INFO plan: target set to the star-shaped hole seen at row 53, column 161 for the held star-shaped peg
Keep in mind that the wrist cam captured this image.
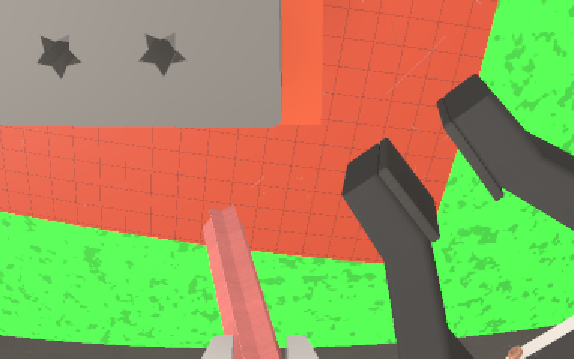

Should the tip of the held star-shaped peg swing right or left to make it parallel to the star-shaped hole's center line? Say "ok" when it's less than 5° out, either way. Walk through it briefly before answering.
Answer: Tip at (221, 218)
50 mm back along its center line: (253, 344)
If it were straight, that would be at (200, 348)
The difference has a component of 49.0 px right
At about 4.39 px/mm, that's 49.0 / 4.39 = 11.2 mm
Its rear end leans asin(11.2 / 50) = 13° that way, so its tip points left
So: right
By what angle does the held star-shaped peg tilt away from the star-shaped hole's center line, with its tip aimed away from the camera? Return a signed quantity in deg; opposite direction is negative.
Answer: 5
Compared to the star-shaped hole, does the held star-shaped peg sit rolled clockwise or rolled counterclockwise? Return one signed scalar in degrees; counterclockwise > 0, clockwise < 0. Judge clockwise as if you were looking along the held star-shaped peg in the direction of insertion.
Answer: -2
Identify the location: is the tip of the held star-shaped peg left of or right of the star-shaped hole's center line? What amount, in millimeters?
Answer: right, 29.8 mm
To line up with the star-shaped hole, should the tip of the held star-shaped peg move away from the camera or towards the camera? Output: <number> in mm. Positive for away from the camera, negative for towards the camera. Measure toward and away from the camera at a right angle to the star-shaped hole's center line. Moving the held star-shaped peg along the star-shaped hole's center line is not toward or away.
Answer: -38.2
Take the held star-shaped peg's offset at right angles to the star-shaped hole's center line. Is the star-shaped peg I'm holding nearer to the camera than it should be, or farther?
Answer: It's farther than it should be.
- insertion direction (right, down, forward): [0.04, -0.42, 0.90]
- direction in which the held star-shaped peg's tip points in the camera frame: [-0.19, -0.40, 0.90]
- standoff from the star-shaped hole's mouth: 14.8 mm
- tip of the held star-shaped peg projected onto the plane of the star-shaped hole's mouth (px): (226, 189)
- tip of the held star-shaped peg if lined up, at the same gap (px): (150, 73)
